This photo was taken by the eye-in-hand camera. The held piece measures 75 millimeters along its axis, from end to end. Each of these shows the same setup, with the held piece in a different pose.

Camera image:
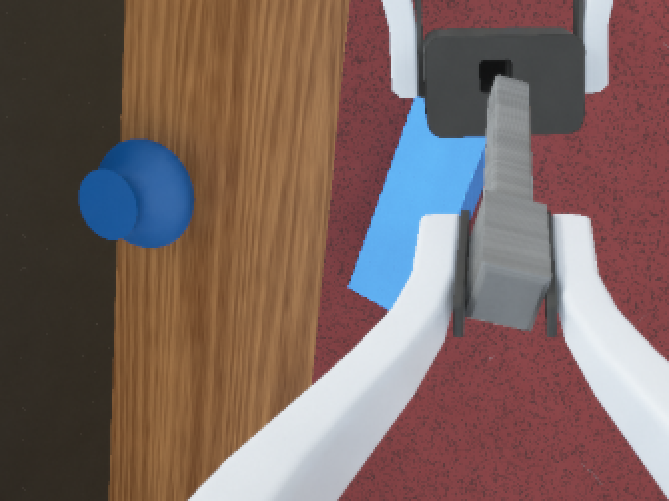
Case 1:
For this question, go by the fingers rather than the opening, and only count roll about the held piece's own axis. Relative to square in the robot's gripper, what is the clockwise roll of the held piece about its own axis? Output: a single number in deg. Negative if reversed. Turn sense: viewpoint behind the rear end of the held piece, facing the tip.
16
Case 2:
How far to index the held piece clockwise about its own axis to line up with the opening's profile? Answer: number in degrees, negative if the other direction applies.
-16
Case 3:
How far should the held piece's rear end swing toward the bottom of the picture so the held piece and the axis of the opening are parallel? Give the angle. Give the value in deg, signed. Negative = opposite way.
-15
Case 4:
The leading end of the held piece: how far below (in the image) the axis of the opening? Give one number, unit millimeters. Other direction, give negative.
0.0
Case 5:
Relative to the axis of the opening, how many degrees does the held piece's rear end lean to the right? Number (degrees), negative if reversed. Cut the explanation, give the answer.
-7
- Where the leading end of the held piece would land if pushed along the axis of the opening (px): (496, 76)

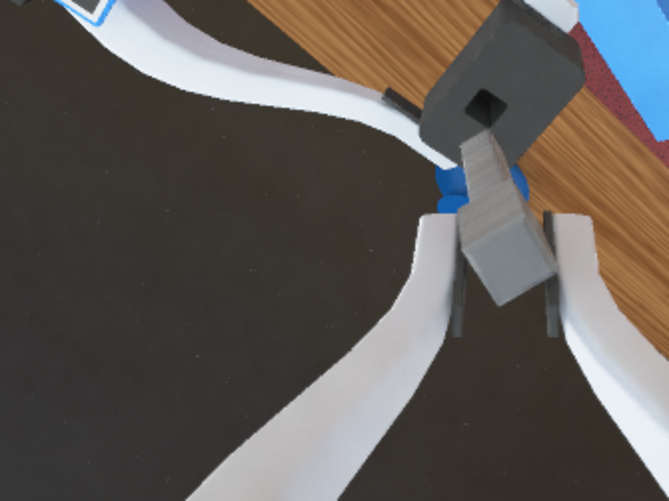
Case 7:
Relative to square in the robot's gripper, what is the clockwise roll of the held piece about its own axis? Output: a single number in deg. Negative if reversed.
-31
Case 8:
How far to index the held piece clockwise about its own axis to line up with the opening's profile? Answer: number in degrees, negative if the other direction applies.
-23
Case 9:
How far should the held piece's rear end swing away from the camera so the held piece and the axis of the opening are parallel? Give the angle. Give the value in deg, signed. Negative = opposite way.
16
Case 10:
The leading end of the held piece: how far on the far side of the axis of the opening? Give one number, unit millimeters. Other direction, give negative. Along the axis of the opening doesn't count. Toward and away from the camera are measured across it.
2.0
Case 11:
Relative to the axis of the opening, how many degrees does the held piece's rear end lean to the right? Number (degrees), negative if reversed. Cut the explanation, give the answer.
4
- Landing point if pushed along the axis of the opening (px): (484, 115)
